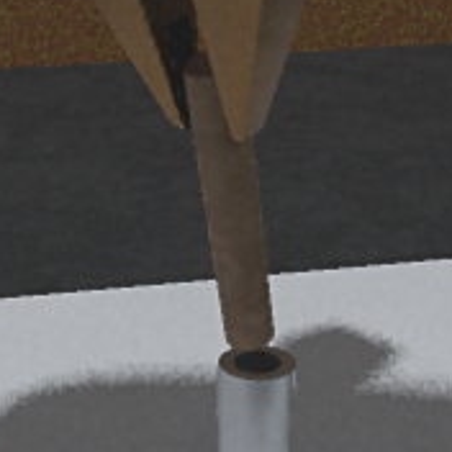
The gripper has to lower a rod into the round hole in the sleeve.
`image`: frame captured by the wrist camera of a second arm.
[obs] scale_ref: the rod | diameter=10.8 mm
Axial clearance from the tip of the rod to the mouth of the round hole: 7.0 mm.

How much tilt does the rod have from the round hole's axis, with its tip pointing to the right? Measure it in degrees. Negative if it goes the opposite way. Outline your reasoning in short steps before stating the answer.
Tip at (250, 338)
50 mm back along its center line: (220, 117)
If it were straight, that would be at (263, 97)
The difference has a component of 41.6 px to the left
At about 5.35 px/mm, that's 41.6 / 5.35 = 7.8 mm
Its top leans asin(7.8 / 50) = 9° that way, so its tip points to the right
Final answer: 9

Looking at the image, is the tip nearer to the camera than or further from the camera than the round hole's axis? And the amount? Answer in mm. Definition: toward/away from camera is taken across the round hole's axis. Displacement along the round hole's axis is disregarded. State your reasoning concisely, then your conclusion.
Tip at (250, 338), round hole at (257, 362)
Gap along the axis ≈ 7.0 mm
Pushed straight in, it lands at (248, 366)
Its miss has a component of 4.7 px nearer to the camera
Scale that way ≈ 2.07 px/mm
Offset = 4.7 / 2.07 = 2.3 mm
Final answer: nearer, 2.3 mm

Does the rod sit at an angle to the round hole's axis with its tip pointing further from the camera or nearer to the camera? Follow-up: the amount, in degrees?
further, 10 degrees

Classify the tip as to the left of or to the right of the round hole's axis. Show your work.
Tip at (250, 338), round hole at (257, 362)
Gap along the axis ≈ 7.0 mm
Pushed straight in, it lands at (248, 366)
Its miss has a component of 8.3 px to the left
Scale that way ≈ 4.49 px/mm
Offset = 8.3 / 4.49 = 1.8 mm
Final answer: left
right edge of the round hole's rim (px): (282, 363)
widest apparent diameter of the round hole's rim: 49 px
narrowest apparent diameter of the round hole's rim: 23 px
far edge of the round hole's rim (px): (257, 351)
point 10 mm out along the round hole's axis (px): (259, 321)
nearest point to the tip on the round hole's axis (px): (258, 333)
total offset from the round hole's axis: 2.9 mm
